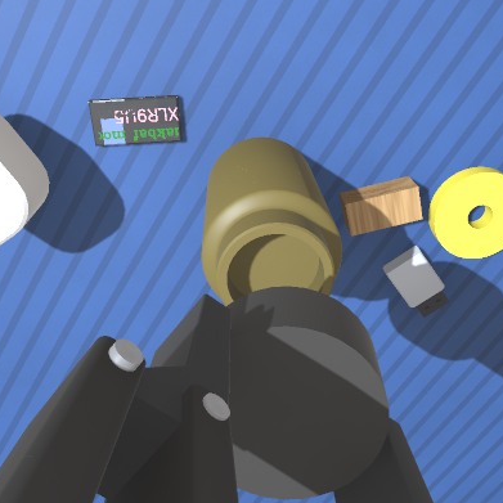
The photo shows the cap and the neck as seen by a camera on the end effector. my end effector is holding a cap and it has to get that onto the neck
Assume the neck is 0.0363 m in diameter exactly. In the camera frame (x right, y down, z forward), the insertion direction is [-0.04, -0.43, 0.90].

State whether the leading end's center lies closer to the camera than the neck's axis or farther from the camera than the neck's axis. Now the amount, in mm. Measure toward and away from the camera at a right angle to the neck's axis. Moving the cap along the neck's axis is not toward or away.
Closer, 0.3 mm
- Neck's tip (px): (275,279)
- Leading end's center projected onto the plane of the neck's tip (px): (272,278)
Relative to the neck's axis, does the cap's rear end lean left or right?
Left
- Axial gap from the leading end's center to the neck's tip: 46.0 mm
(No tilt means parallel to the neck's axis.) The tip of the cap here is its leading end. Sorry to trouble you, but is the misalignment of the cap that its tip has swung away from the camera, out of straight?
Yes
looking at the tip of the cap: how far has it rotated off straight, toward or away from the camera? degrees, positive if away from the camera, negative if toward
+5°
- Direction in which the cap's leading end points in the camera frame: [0.07, -0.36, 0.93]
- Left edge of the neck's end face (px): (219,288)
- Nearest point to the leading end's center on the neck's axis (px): (290,367)
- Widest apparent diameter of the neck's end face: 114 px
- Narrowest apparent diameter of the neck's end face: 101 px
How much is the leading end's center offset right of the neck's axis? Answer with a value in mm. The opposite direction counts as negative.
-1.0
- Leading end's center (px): (286,367)
